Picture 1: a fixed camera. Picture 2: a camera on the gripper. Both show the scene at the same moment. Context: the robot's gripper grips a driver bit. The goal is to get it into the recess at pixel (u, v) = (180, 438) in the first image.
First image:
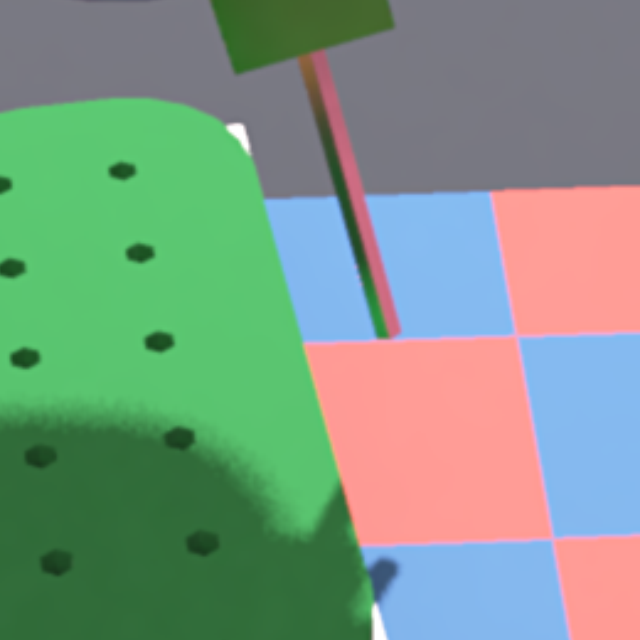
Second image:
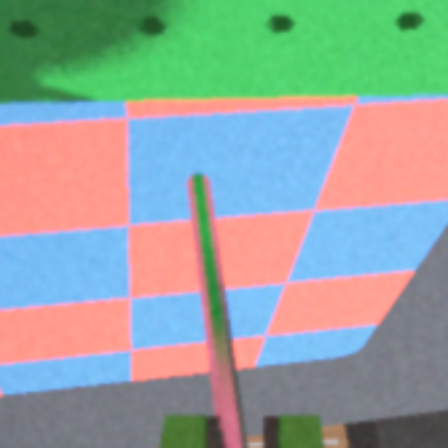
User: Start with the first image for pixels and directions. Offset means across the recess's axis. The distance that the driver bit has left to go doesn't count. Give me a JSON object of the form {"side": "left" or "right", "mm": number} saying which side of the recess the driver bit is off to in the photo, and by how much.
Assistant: {"side": "right", "mm": 23.7}
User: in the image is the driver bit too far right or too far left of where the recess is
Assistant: too far right
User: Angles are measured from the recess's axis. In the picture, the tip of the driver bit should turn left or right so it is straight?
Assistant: left
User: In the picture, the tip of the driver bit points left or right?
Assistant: right
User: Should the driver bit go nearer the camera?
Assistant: Yes
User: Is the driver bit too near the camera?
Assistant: No
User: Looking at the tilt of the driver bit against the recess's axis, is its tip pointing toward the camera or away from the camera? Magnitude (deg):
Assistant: 6° toward
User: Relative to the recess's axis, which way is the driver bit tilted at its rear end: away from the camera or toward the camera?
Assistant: away
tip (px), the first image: (388, 332)
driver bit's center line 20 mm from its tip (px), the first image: (348, 190)
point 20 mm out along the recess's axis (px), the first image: (175, 305)
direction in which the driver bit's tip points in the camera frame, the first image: [0.24, 0.83, 0.50]
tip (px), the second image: (197, 179)
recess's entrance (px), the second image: (151, 26)
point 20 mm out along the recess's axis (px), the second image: (144, 163)
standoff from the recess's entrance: 8.6 mm
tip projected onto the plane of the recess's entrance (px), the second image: (199, 129)
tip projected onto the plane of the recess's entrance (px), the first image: (386, 388)
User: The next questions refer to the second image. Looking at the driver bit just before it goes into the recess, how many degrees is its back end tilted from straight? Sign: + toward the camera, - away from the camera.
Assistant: +14°
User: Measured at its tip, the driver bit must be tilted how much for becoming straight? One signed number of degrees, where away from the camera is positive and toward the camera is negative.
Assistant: -14°
